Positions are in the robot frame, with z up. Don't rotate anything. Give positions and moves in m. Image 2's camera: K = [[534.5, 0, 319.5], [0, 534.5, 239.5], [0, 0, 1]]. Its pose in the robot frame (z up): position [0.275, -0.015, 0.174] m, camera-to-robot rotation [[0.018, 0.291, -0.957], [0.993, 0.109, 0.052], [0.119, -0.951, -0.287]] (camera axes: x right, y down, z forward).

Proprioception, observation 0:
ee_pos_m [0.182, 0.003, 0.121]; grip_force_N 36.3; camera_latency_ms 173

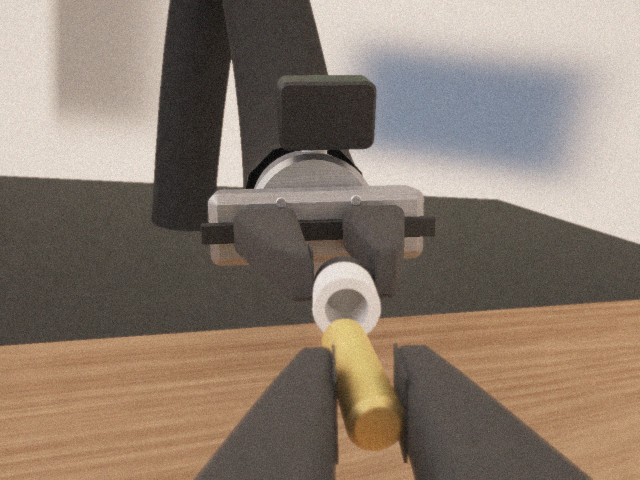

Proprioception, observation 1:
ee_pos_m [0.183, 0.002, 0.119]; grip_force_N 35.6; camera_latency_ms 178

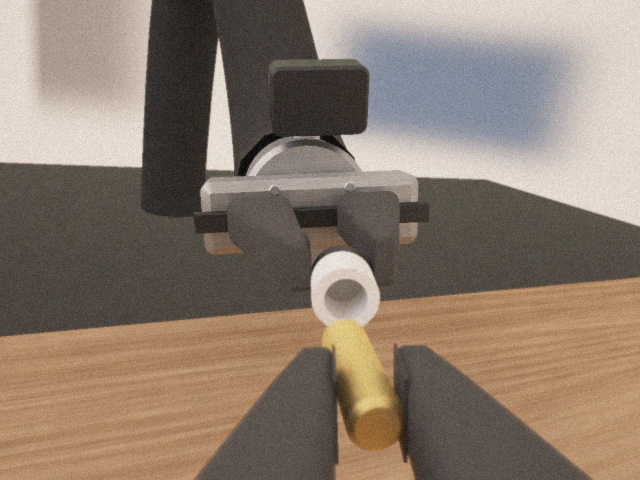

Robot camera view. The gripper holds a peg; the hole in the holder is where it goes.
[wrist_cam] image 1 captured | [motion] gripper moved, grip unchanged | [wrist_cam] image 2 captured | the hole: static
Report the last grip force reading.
35.6 N
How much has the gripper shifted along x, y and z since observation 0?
[0.001, -0.001, -0.002]
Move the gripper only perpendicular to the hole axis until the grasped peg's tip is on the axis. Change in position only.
[0.000, 0.002, 0.002]
